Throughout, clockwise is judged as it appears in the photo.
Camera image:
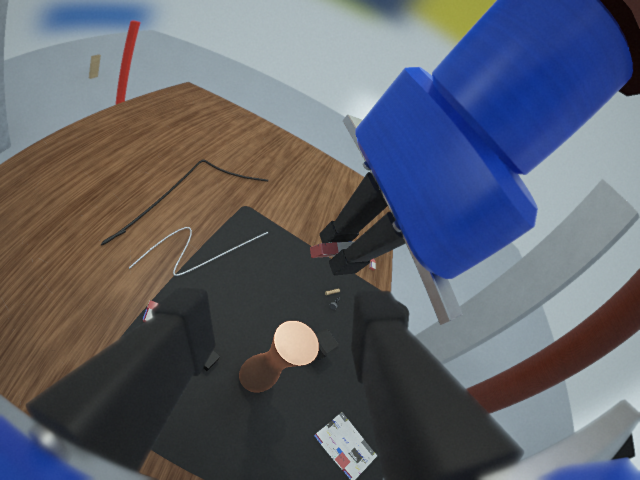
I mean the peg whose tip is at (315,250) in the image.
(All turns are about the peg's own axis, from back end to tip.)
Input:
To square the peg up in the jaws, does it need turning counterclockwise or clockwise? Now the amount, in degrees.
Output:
counterclockwise, 18°

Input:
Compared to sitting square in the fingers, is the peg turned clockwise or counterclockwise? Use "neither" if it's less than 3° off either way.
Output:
clockwise
